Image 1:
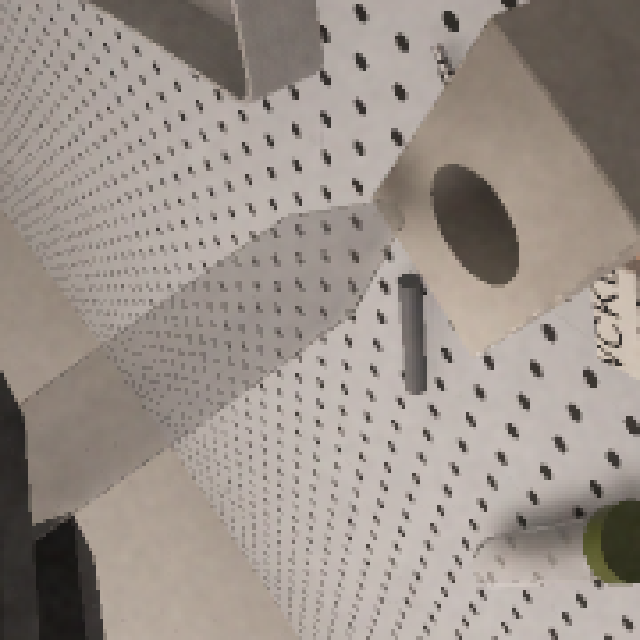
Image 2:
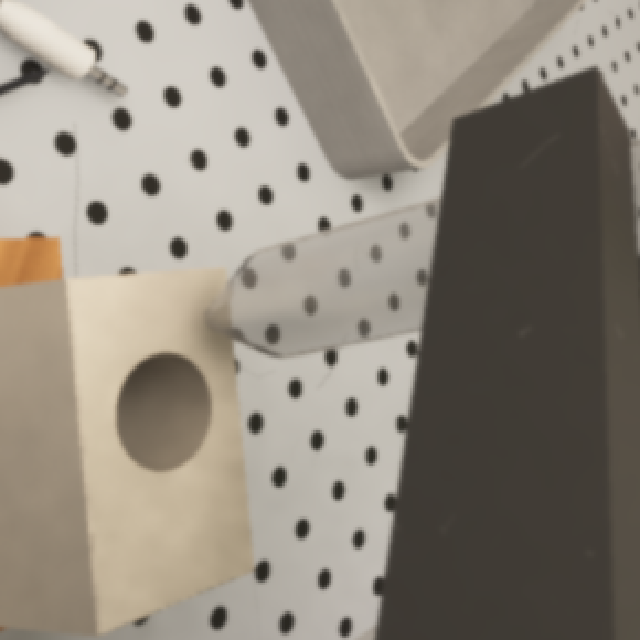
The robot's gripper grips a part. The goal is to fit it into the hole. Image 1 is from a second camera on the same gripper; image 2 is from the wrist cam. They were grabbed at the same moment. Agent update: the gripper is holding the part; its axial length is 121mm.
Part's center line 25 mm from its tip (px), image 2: [302, 296]
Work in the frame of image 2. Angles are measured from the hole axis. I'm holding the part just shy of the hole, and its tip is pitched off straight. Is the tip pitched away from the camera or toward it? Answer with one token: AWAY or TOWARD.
AWAY
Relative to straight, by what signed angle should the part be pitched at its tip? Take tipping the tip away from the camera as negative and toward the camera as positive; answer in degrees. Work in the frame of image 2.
+6°
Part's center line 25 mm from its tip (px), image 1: [289, 286]
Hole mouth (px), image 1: [473, 225]
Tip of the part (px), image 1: [394, 211]
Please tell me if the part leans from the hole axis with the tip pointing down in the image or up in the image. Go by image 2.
Down
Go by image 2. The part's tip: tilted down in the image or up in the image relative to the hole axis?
Down
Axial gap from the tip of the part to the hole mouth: 2.3 mm
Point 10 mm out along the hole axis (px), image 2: [204, 409]
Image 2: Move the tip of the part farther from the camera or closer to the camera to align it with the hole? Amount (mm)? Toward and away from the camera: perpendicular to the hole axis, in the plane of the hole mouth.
10.2 mm closer
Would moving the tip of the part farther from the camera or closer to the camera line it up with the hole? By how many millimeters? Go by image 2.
10.2 mm closer
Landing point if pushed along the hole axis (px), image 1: [404, 206]
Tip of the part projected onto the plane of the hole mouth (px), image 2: [206, 318]
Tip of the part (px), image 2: [215, 317]
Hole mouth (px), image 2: [165, 411]
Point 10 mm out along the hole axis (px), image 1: [429, 249]
